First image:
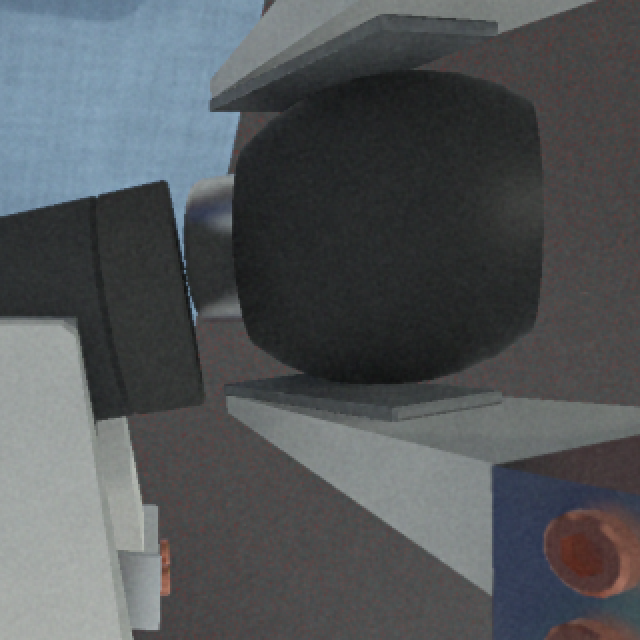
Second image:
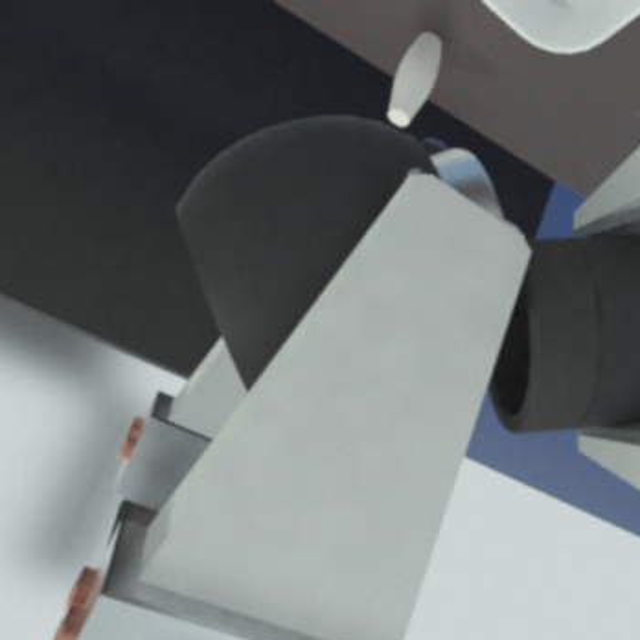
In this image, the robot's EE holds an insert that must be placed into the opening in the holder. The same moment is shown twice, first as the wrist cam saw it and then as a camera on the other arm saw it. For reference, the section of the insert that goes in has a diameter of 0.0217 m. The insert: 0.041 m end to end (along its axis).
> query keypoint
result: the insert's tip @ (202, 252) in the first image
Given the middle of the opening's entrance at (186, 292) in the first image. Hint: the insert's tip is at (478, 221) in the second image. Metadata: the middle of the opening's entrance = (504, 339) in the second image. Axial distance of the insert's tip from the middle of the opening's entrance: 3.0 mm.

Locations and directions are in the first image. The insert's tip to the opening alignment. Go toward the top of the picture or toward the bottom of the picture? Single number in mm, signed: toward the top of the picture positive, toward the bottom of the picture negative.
-5

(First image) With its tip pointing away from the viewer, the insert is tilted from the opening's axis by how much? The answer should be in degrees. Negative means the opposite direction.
+15

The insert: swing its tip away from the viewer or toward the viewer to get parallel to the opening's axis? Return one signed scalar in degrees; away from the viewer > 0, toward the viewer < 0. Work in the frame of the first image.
-15

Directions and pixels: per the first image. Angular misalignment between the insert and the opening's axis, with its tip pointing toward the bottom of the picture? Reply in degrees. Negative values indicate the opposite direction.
-6

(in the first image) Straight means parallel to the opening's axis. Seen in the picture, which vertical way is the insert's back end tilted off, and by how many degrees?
Down, 6°

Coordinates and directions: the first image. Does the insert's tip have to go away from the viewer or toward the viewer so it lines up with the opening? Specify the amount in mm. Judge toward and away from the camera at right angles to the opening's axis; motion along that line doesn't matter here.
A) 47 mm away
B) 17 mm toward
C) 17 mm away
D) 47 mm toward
B

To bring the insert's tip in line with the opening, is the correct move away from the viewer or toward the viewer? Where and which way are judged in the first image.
Toward

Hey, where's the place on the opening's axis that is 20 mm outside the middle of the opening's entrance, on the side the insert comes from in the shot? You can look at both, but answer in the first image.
(349, 262)

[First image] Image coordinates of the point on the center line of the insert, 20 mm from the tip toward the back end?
(345, 238)

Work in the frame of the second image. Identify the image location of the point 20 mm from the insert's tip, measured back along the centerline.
(354, 263)

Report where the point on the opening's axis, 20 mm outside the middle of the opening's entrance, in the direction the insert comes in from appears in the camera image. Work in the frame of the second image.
(375, 347)

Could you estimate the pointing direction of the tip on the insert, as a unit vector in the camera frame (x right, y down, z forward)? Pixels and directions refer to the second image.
[0.92, -0.35, 0.14]

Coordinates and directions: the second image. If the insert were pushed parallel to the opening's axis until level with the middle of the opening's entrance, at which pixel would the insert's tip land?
(497, 220)

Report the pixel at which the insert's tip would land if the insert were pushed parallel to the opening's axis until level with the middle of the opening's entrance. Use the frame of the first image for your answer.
(183, 256)

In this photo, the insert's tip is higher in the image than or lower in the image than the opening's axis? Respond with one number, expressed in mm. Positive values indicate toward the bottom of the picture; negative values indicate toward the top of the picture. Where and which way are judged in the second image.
-18

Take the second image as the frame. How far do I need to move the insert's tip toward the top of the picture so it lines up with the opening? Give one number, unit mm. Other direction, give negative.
-18
